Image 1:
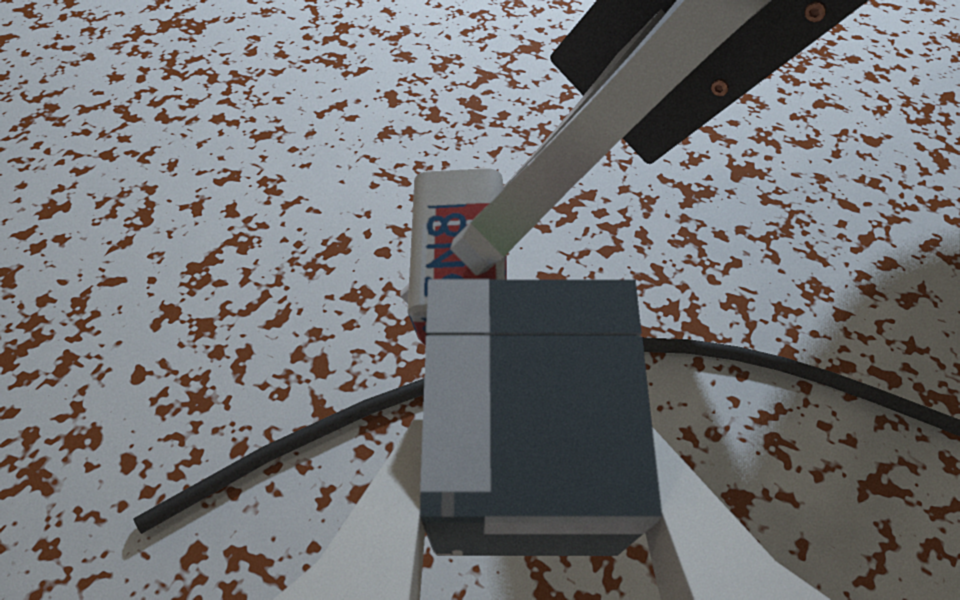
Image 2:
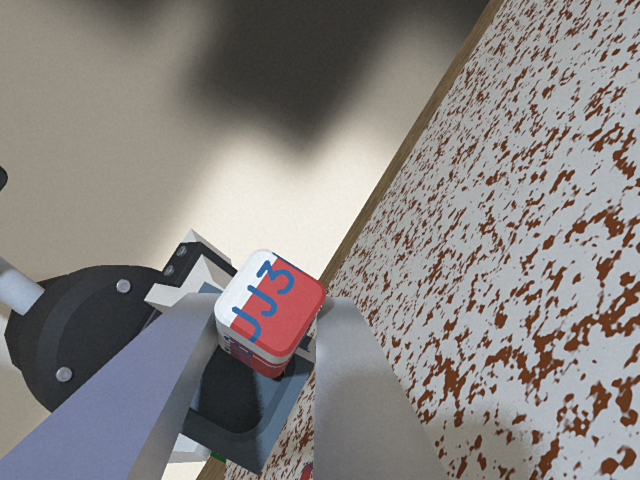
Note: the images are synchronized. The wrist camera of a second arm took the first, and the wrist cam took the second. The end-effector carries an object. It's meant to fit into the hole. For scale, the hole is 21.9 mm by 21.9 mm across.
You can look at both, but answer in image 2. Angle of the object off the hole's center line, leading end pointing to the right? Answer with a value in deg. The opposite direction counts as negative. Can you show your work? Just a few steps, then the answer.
Leading end at [264, 333]
20 mm back along its center line: [268, 312]
If it were straight, that would be at [268, 312]
The difference has a component of 0.0 px to the left
At about 5.0 px/mm, that's 0.0 / 5.0 = 0.0 mm
Its rear end leans asin(0.0 / 20) = 0° that way
Answer: 0

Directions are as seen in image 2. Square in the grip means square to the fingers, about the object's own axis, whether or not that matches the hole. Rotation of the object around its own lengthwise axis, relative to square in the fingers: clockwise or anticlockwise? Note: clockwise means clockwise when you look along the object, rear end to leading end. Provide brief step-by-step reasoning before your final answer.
Across its leading end, its midline runs from [237, 315] to [291, 350]
Square in the fingers, that would run from [231, 331] to [296, 335]
So it's rolled about 30° clockwise
Answer: Clockwise

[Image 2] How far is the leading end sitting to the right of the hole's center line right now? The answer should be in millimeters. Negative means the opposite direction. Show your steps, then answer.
Leading end at [264, 333], hole at [230, 373]
Gap along the axis ≈ 0.2 mm
Pushed straight in, it lands at [264, 333]
Its miss has a component of 32.3 px to the right
Scale that way ≈ 4.39 px/mm
Offset = 32.3 / 4.39 = 7.4 mm
Answer: 7.4

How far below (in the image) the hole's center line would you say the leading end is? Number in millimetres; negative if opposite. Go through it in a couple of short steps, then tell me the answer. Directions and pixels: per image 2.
Leading end at [264, 333], hole at [230, 373]
Gap along the axis ≈ 0.2 mm
Pushed straight in, it lands at [264, 333]
Its miss has a component of 41.0 px toward the top of the picture
Scale that way ≈ 4.37 px/mm
Offset = 41.0 / 4.37 = 9.4 mm
Answer: -9.4

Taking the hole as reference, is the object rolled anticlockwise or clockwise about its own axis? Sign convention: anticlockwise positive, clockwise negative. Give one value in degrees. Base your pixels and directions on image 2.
-5

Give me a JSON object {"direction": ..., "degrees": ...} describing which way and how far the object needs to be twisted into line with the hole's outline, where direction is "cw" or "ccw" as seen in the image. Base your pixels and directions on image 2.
{"direction": "ccw", "degrees": 5}
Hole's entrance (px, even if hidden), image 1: [526, 323]
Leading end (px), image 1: [459, 328]
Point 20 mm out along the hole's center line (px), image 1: [523, 227]
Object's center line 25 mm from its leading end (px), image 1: [461, 211]
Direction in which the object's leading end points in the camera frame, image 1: [0.00, 0.89, -0.46]
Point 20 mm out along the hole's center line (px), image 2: [229, 358]
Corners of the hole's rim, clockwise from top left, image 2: [212, 309], [295, 353], [249, 442], [161, 394]
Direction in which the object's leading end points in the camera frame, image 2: [-0.13, 0.35, 0.93]
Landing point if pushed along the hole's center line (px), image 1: [459, 329]
